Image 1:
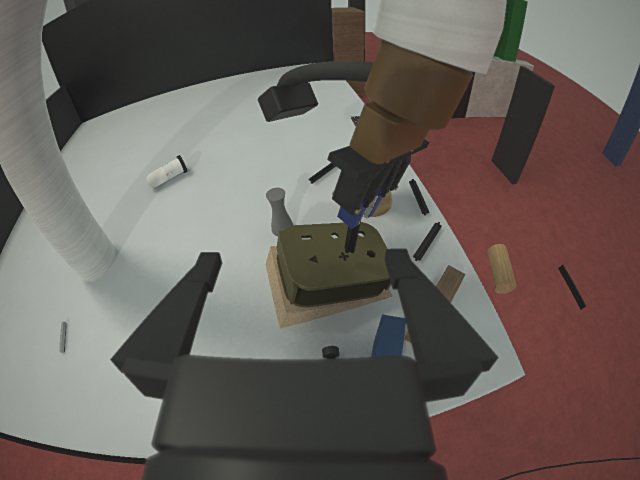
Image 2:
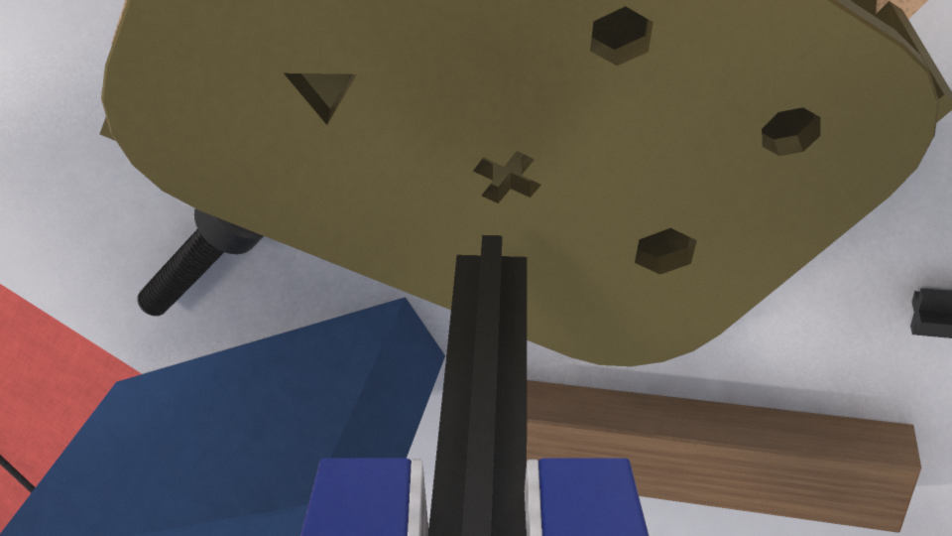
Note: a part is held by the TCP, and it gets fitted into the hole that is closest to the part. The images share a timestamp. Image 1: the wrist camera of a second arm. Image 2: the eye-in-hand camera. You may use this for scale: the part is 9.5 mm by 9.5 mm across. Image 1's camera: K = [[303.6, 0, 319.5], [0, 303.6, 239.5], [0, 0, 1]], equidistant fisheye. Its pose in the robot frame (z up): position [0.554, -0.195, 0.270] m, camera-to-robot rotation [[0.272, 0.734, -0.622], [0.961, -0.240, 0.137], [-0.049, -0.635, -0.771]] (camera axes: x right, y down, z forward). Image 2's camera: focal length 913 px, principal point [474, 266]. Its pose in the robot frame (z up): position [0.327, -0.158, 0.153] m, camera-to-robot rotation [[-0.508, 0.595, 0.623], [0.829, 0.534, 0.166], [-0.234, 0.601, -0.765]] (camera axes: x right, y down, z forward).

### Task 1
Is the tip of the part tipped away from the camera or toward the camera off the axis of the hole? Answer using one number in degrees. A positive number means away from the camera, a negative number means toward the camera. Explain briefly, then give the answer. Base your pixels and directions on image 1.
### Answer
If it were straight, the part would be seen about 45° from end-on
It's seen about 47° from end-on
Its tail end leans 47 - 45 = 2° away from the camera, so its tip points toward the camera
Final answer: -2
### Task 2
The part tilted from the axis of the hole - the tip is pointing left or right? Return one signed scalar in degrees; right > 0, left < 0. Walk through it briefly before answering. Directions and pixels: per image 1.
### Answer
Tip at [349, 250]
20 mm back along its center line: [352, 233]
If it were straight, that would be at [355, 234]
The difference has a component of 3.4 px left
At about 1.2 px/mm, that's 3.4 / 1.2 = 2.8 mm
Its tail end leans asin(2.8 / 20) = 8° that way, so its tip points right
Final answer: +8
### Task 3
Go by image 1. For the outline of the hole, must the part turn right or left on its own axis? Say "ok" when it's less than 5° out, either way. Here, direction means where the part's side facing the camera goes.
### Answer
Left
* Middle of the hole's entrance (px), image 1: [343, 256]
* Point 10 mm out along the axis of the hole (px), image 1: [346, 249]
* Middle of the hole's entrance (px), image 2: [507, 177]
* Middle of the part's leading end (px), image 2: [491, 263]
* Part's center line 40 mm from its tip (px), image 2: [479, 504]
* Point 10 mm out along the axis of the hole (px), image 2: [508, 225]
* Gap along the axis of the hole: 13.8 mm
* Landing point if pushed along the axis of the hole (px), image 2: [491, 196]
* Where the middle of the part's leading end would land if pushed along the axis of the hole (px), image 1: [345, 260]
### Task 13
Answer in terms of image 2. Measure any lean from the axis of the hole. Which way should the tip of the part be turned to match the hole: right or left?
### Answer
Left
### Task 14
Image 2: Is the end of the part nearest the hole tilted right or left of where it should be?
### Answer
right
